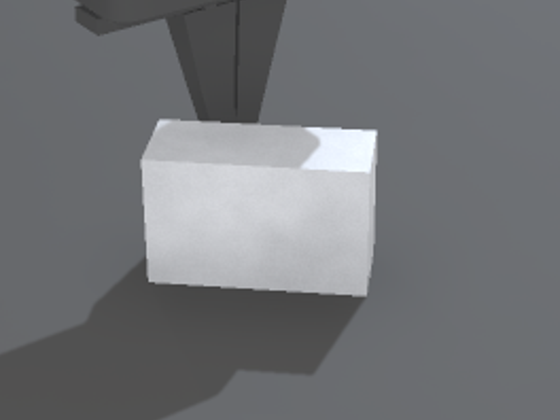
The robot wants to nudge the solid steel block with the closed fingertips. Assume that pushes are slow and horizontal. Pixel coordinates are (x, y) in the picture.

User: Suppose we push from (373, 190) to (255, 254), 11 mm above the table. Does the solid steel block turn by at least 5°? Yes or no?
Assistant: Yes
